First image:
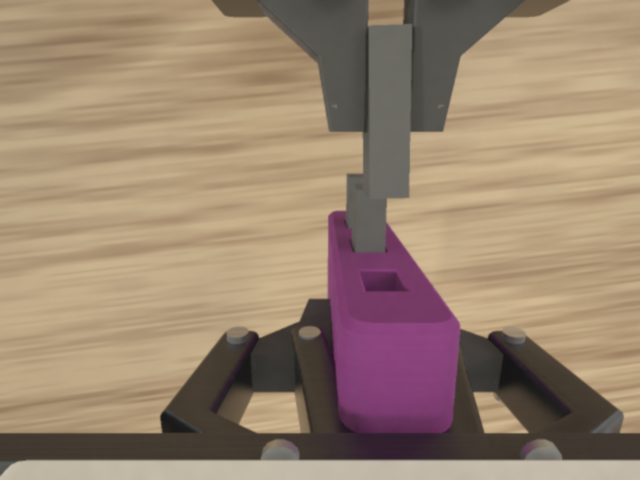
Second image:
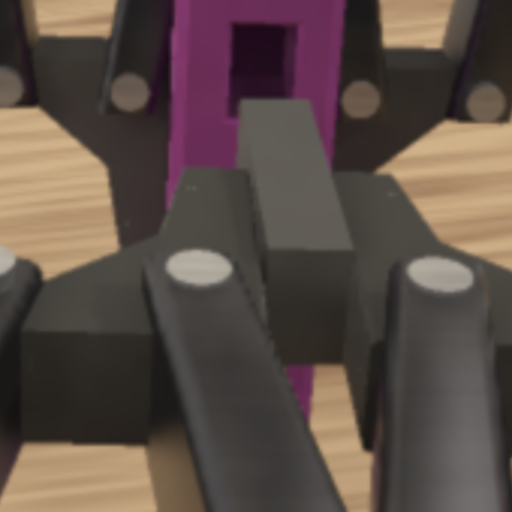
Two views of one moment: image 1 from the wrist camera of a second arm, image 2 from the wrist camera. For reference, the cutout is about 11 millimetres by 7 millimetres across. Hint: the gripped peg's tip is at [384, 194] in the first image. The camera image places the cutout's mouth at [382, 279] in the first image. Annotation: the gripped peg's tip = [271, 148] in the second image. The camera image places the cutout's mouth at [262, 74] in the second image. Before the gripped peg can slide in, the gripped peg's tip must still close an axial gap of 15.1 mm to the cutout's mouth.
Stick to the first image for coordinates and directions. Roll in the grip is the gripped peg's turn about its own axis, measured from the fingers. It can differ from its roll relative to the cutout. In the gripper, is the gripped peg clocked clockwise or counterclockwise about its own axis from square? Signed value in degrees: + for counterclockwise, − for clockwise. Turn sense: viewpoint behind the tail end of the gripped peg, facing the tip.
0
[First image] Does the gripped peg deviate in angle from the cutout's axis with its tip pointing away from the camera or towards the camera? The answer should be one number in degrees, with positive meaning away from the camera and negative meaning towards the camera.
-1
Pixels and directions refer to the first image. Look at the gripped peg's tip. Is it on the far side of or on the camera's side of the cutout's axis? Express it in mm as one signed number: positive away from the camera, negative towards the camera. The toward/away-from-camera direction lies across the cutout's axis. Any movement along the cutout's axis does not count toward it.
1.5
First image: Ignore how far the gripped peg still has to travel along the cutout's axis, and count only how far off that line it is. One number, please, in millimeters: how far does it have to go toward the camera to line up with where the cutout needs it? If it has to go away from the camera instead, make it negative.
+1.5 mm
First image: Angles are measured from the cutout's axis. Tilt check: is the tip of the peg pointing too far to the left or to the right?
right
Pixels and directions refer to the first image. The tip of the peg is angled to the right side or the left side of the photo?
It is angled to the right side.
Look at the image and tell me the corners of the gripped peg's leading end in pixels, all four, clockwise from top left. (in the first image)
[363, 191], [397, 190], [409, 198], [369, 199]
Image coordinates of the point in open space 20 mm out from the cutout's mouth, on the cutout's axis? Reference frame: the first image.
[386, 167]
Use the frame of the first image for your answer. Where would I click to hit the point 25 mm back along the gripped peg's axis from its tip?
[385, 41]
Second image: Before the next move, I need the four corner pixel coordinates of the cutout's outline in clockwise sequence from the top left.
[232, 24], [299, 26], [292, 122], [227, 120]
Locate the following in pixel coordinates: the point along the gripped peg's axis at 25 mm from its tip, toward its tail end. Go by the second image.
[304, 298]
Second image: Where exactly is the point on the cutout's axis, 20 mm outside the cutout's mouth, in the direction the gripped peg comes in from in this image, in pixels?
[277, 157]
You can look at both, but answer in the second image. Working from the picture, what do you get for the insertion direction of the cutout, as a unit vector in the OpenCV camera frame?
[0.00, -0.31, 0.95]
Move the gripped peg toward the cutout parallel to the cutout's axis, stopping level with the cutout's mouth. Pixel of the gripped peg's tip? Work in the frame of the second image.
[260, 87]
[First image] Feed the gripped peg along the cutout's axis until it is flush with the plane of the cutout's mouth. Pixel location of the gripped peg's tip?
[381, 276]
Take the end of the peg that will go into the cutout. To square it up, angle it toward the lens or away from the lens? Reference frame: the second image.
Away from the lens
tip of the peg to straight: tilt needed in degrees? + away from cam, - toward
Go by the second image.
+2°
